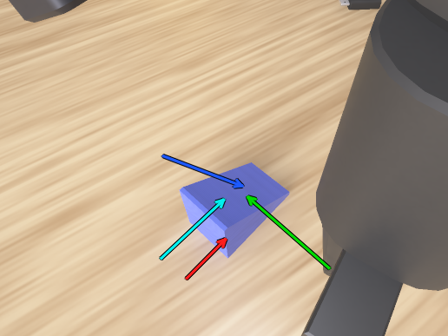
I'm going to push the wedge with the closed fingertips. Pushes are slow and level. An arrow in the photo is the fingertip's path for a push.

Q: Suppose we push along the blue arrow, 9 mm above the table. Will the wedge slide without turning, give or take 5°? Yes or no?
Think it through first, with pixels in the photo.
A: The push goes from (163, 156) to (242, 185).
In the photo, it goes mostly right.
The center of mass is at (231, 206).
The push's line passes above the center of mass.
Pushing right, above the center of mass, turns it clockwise.
Answer: No
